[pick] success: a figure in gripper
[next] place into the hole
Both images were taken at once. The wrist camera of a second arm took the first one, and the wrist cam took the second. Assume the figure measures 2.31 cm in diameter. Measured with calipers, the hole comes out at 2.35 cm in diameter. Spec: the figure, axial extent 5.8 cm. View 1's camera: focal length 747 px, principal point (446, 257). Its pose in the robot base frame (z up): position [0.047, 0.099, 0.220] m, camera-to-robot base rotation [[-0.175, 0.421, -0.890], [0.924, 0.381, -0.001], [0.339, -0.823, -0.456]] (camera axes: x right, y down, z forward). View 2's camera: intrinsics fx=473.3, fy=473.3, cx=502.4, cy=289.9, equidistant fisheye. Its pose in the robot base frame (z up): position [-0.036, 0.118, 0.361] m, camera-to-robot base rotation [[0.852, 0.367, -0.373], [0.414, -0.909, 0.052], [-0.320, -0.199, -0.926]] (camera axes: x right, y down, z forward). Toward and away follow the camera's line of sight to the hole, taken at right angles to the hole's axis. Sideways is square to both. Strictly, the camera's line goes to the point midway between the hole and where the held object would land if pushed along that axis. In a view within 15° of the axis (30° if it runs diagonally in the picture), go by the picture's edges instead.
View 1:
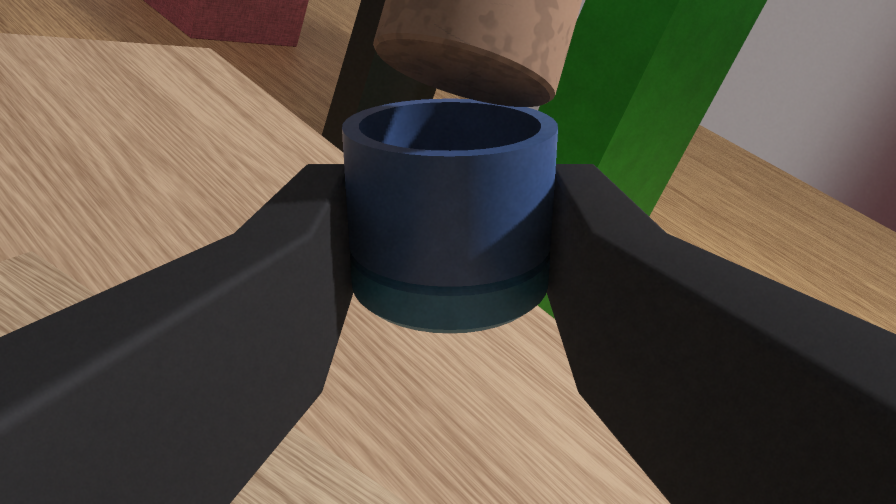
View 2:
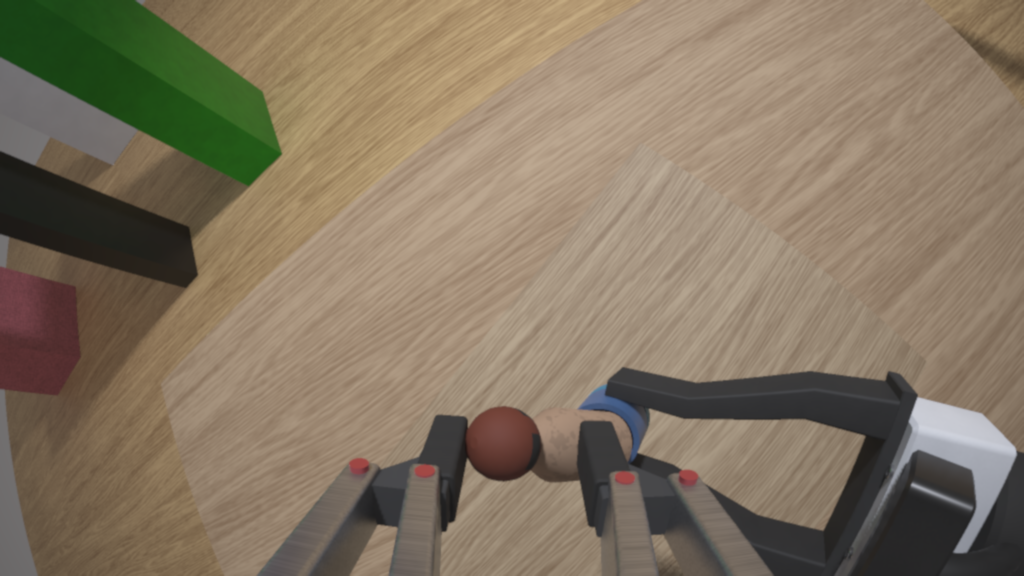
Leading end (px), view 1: (462, 75)
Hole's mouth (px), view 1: (449, 123)
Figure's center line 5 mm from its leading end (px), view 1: (473, 36)
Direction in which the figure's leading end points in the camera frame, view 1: [-0.27, 0.96, -0.01]
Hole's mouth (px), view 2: (601, 439)
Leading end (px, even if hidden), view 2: (604, 444)
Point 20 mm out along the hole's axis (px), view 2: (585, 464)
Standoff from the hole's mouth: 6.6 mm
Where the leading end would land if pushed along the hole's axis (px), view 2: (608, 437)
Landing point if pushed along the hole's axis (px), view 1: (462, 128)
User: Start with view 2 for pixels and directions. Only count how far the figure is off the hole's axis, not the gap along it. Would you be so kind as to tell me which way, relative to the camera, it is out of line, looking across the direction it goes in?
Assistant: Toward the camera
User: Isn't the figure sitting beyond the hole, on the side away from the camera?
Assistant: No
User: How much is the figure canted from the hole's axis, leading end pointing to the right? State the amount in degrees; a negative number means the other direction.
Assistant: 29
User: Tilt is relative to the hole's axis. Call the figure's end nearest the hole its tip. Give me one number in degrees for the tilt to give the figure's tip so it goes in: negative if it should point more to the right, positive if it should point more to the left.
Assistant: +29°
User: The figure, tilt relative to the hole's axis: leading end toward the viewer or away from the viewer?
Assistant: Away
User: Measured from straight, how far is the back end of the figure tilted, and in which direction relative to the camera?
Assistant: 9°, toward the camera
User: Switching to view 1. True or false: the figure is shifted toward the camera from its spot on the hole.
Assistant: True
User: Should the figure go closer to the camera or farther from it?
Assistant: Farther
